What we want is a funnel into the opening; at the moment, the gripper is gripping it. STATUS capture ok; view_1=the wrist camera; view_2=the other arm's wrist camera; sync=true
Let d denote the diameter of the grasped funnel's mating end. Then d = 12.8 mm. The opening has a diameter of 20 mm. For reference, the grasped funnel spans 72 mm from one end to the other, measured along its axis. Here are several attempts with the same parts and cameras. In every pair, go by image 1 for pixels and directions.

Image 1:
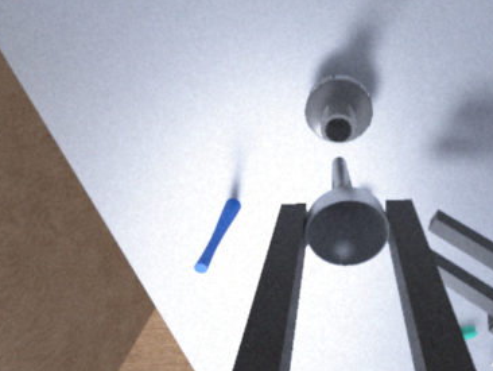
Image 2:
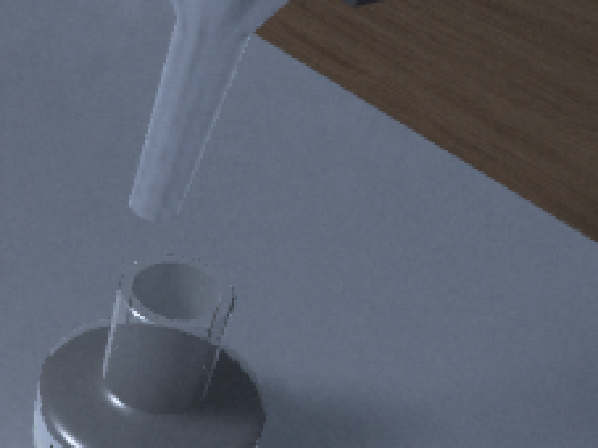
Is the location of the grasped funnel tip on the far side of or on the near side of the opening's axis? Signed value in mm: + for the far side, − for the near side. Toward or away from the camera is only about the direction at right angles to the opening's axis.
+12
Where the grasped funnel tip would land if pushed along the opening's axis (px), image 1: (339, 144)

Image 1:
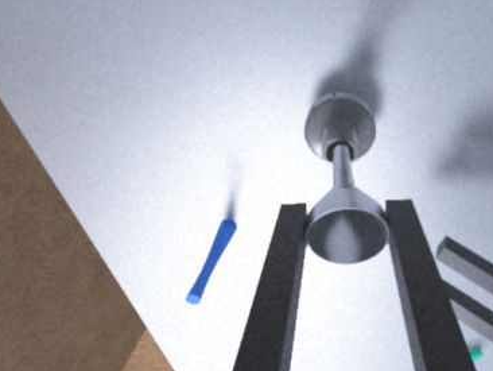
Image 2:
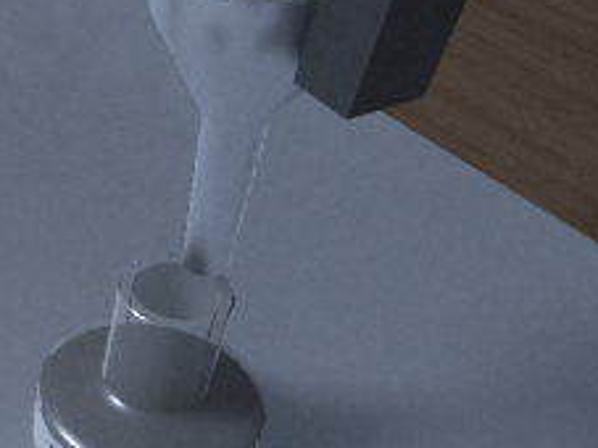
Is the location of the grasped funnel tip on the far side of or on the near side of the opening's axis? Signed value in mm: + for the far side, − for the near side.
-6
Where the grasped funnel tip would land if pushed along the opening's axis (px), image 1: (340, 146)

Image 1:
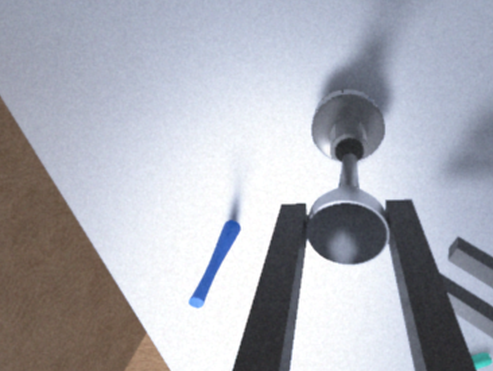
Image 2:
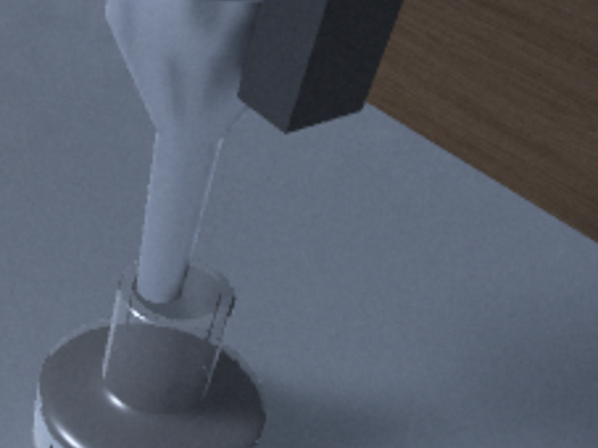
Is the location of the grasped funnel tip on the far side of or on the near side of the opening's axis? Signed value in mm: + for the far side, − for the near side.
+5
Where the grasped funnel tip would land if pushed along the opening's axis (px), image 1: (349, 158)
